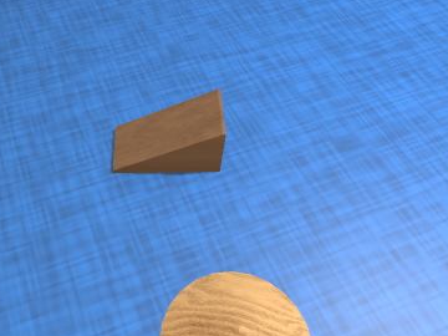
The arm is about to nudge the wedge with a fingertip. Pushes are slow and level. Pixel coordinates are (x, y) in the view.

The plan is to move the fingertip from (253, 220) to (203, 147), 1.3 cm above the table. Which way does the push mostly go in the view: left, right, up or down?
up

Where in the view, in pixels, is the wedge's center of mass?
(181, 137)

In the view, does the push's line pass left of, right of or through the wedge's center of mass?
Right of it

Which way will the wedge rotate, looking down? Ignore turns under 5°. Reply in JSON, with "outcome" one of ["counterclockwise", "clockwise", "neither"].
{"outcome": "counterclockwise"}
